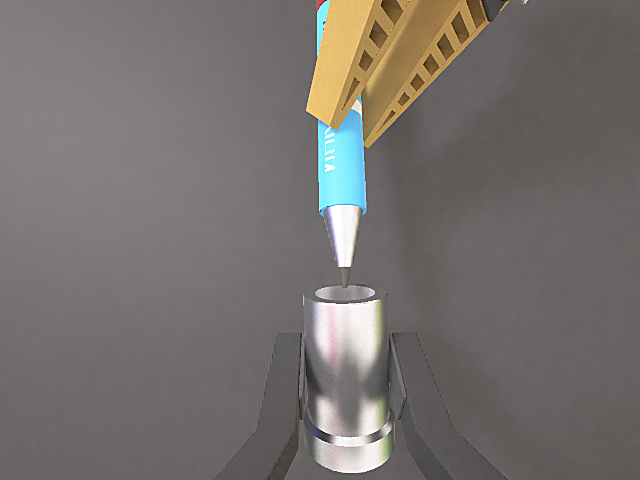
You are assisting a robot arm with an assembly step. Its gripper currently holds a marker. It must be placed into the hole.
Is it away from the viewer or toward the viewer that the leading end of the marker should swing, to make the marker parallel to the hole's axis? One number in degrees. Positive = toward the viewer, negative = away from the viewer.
-19

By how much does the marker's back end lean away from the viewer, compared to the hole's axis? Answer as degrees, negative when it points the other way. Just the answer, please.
19
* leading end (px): [345, 287]
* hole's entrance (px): [344, 292]
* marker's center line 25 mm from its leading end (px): [342, 214]
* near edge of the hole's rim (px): [344, 300]
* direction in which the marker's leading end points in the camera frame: [0.01, 0.97, -0.24]
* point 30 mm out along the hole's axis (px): [341, 199]
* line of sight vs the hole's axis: 76°
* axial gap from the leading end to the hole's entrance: 2 mm
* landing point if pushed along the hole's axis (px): [345, 291]
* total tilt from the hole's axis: 19°
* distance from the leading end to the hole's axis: 1 mm
